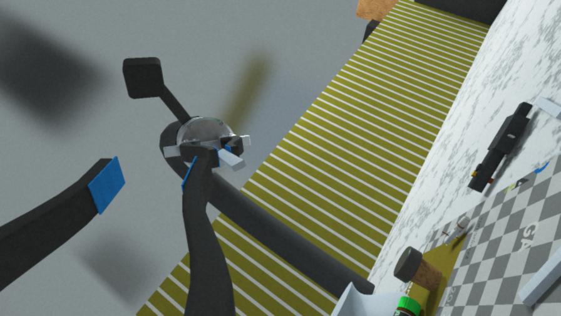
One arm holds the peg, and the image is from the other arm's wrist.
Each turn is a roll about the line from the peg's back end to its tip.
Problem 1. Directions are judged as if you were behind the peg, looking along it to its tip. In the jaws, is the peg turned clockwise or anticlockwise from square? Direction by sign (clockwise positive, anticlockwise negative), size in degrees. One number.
19.1

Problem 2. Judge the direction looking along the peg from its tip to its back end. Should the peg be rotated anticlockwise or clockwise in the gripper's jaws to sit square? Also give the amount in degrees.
clockwise, 19.1 degrees
